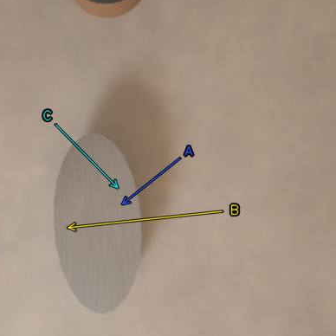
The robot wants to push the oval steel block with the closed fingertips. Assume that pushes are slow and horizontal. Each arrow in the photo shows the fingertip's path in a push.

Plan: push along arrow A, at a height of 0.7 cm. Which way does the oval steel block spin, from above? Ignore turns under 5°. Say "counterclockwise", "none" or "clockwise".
none

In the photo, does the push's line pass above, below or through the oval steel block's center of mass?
Through it

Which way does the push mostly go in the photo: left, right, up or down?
left

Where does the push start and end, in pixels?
From [180, 158] to [122, 203]
